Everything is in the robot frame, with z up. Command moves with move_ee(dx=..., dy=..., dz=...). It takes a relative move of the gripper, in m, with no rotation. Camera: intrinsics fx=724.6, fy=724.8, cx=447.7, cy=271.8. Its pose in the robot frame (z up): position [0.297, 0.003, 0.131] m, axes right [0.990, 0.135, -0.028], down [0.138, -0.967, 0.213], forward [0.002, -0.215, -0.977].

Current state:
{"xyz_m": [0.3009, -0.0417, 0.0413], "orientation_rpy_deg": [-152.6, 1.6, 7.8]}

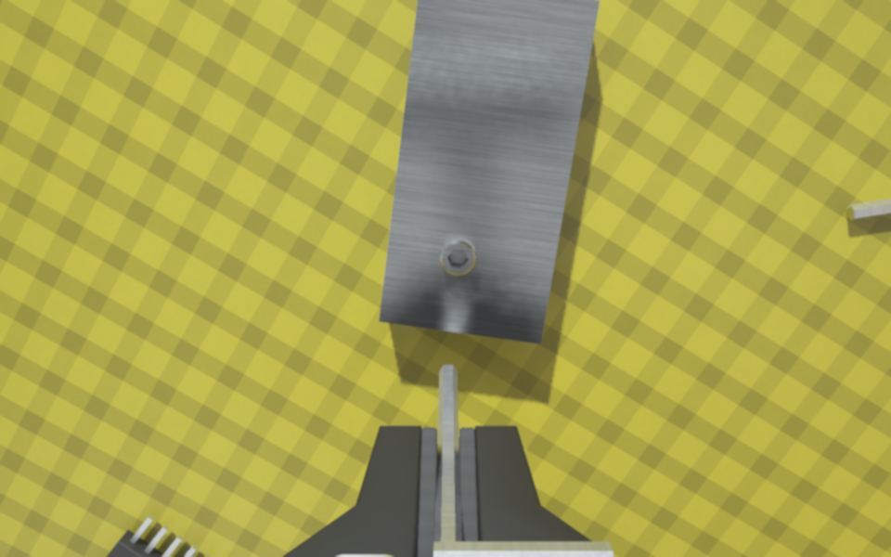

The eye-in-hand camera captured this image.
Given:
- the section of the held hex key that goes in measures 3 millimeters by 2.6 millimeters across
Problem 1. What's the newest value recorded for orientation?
[-152.6, 1.6, 7.8]
